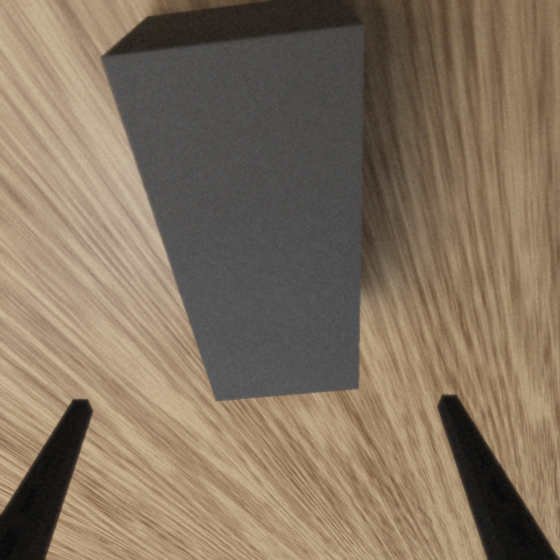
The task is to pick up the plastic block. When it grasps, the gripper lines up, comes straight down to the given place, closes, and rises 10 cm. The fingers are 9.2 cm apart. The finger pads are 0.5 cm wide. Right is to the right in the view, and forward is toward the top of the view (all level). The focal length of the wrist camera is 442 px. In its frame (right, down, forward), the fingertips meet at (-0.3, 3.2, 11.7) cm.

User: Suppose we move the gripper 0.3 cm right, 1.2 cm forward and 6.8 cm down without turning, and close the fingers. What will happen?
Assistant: It's held firmly, and lifts cleanly.
